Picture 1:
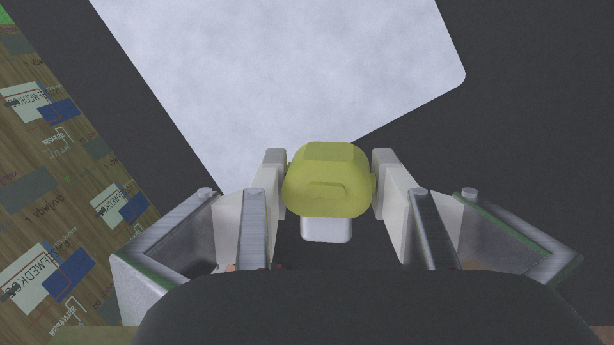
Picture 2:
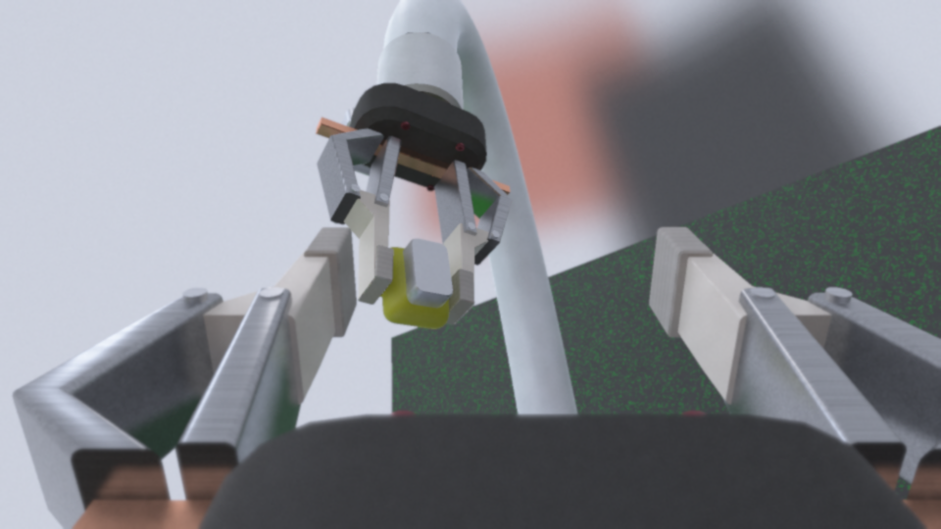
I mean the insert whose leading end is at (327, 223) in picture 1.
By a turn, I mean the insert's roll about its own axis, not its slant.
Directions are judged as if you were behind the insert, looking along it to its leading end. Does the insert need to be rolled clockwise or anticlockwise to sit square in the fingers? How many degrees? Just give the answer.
6° anticlockwise
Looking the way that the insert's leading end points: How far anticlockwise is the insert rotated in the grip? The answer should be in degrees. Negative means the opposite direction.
-6
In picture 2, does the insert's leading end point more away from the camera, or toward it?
Toward
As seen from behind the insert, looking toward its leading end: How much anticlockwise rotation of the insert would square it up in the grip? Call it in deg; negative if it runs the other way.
6
